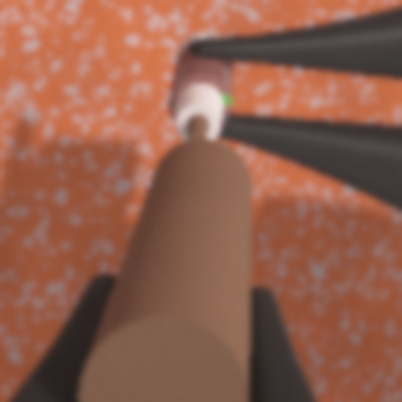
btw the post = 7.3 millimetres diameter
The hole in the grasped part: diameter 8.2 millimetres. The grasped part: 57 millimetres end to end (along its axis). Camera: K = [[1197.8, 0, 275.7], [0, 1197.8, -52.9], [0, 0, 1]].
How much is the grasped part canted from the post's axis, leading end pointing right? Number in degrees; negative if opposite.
2
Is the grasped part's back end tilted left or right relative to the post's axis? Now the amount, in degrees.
Left, 2°
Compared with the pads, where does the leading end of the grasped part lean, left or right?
Right
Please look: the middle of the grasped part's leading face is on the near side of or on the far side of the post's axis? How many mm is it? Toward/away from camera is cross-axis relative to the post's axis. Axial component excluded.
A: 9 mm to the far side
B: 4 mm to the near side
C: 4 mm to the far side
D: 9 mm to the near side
B
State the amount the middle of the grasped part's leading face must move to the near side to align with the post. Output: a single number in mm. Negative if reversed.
-4
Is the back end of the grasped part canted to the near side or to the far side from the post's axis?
Near side
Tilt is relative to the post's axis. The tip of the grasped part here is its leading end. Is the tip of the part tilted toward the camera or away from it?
away
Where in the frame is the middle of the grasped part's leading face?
[202, 187]
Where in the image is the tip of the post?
[196, 140]
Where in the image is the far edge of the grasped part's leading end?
[197, 236]
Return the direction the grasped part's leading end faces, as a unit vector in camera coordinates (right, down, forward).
[-0.01, -0.07, 1.00]
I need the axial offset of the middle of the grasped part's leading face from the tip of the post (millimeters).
29 mm
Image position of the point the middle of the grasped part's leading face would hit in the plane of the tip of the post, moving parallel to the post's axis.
[207, 116]
